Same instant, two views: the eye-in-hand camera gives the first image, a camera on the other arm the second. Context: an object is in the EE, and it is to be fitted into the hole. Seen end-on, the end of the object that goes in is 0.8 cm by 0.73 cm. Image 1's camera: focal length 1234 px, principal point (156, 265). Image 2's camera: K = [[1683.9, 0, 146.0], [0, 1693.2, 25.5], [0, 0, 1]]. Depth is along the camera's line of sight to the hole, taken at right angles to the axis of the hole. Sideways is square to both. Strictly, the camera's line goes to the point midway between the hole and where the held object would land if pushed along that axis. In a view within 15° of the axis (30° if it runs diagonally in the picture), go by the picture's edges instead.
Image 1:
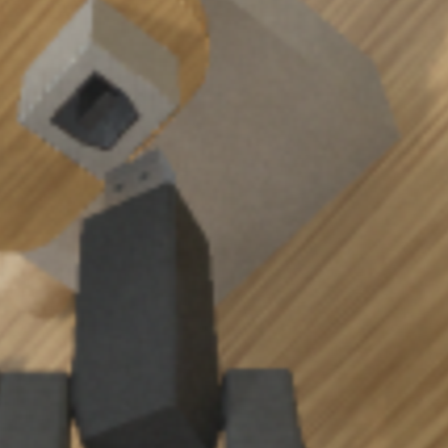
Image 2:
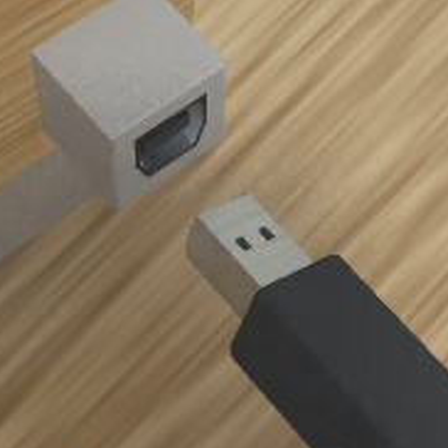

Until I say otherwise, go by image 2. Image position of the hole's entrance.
(171, 139)

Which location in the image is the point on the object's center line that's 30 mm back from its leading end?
(394, 426)

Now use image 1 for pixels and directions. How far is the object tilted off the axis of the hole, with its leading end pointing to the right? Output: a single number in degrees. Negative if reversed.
0

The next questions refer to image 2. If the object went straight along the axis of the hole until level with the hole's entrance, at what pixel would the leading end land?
(171, 180)

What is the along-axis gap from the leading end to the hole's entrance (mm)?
7.4 mm

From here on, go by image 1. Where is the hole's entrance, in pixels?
(97, 115)

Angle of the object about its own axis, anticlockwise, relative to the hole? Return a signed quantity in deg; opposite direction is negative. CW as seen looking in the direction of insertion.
-22

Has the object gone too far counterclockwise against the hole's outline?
No

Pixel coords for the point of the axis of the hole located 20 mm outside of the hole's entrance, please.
(93, 196)

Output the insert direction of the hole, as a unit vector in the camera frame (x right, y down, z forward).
[-0.01, -0.58, 0.81]

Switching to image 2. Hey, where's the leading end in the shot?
(212, 225)

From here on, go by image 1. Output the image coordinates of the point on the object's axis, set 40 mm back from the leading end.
(146, 383)

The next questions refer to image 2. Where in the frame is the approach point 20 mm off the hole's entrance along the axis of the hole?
(289, 267)

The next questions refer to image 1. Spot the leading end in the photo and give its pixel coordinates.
(145, 180)

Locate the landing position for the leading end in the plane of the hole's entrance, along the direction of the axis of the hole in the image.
(144, 151)

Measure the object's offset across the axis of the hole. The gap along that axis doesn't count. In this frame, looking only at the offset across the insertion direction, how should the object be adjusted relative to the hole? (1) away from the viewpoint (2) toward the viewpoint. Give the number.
2

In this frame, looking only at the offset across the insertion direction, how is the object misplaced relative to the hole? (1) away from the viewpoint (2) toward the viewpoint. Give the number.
1
